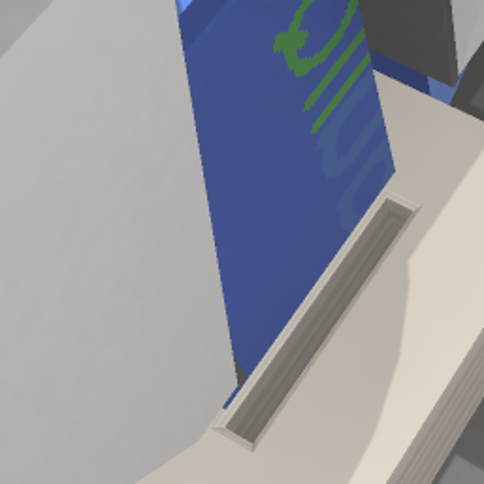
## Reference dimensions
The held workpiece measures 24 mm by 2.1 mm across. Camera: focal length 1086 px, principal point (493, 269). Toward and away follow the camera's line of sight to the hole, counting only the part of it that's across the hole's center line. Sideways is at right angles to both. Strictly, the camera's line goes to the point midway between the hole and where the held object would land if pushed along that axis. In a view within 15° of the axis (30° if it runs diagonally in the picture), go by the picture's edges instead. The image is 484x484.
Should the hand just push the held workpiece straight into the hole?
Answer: Yes. It's lined up and straight, so guide it straight in.
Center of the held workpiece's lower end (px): (304, 279)
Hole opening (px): (321, 311)
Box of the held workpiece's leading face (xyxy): [204, 162, 395, 410]
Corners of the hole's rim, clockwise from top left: (385, 194), (412, 207), (250, 441), (222, 424)
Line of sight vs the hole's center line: 26 degrees
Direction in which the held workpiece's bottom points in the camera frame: [0.03, 0.44, 0.90]
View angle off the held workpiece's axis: 28 degrees
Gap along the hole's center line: 6.3 mm
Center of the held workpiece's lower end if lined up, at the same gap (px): (308, 279)
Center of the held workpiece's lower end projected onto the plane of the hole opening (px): (318, 311)
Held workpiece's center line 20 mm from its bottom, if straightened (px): (245, 144)
